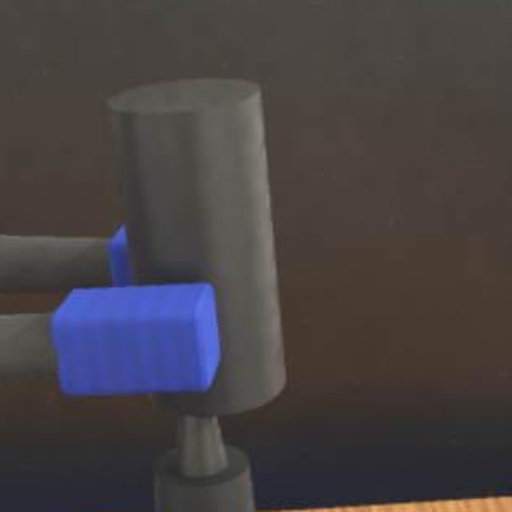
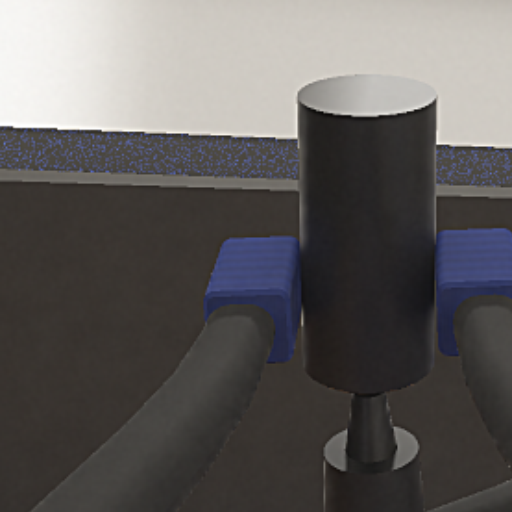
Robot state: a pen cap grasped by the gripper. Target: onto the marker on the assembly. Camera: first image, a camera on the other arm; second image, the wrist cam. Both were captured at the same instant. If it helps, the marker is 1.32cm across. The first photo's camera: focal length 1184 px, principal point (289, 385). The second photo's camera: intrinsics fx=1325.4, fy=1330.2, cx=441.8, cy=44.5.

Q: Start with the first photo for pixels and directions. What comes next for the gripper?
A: Swing the pen cap's tail end 2° to the right, pivoting on its leading end. Move the pen cap 3 mm to the left. Then push it straight on.
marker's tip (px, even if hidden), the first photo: (196, 405)
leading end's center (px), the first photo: (217, 387)
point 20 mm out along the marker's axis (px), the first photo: (184, 248)
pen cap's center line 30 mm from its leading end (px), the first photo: (189, 142)
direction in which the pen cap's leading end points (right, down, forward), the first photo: [0.08, 0.90, 0.43]
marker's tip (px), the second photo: (368, 390)
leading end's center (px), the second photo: (368, 361)
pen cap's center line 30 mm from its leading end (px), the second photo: (367, 135)
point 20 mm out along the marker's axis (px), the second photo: (361, 238)
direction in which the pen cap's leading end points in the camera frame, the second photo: [-0.01, 0.97, 0.26]
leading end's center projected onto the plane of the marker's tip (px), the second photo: (369, 379)
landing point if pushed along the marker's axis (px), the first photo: (218, 406)
